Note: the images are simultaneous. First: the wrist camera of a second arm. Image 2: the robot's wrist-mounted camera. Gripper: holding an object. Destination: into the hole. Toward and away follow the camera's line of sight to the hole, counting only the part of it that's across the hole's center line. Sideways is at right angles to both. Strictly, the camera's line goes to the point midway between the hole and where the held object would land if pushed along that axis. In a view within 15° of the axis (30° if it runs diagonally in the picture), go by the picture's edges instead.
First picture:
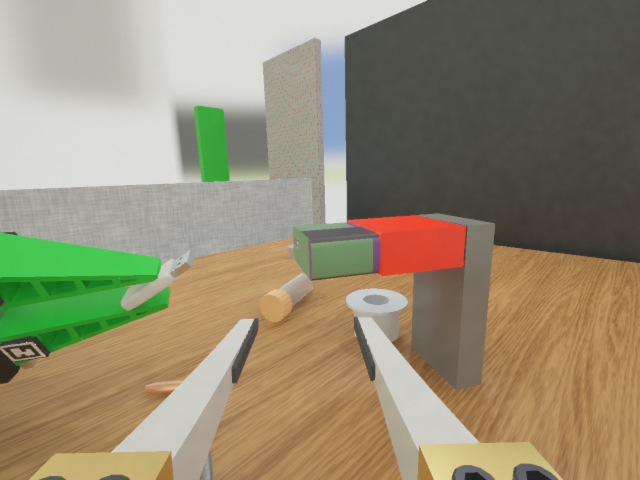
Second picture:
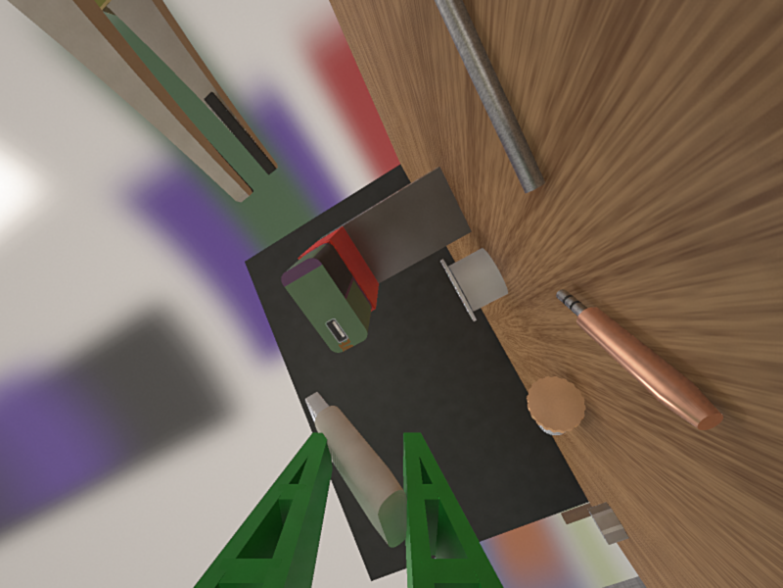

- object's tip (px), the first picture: [191, 258]
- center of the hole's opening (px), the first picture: [296, 242]
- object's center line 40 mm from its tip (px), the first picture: [136, 294]
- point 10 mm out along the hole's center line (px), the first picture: [280, 243]
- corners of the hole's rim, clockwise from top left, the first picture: [294, 236], [298, 240], [298, 248], [294, 244]
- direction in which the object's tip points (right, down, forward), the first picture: [0.84, -0.53, -0.12]
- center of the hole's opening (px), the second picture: [336, 330]
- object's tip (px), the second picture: [316, 408]
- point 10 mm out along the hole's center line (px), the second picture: [333, 340]
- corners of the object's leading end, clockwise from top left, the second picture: [304, 398], [317, 391], [328, 418], [315, 425]
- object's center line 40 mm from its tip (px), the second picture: [383, 501]
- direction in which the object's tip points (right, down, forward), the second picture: [-0.57, -0.23, 0.79]
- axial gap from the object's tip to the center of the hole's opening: 59.9 mm
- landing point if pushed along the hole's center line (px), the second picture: [343, 327]
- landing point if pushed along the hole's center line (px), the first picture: [296, 248]

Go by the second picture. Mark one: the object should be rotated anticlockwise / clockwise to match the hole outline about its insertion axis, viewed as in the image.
anticlockwise

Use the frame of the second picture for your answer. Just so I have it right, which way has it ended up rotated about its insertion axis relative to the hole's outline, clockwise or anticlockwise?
Clockwise

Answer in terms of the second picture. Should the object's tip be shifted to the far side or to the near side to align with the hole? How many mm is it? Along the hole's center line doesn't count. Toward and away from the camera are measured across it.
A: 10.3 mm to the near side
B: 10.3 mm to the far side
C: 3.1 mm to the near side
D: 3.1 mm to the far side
D

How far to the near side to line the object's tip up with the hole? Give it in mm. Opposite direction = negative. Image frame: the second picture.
-3.1

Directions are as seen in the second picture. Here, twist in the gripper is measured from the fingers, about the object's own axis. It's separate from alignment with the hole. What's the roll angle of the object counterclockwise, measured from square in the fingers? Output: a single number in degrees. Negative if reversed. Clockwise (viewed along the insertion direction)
14

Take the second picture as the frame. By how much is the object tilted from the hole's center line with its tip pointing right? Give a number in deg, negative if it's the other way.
-31

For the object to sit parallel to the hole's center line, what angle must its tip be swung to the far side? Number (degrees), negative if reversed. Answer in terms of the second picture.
-17

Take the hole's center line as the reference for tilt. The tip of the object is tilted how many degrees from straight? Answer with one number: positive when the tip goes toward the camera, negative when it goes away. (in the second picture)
-17°
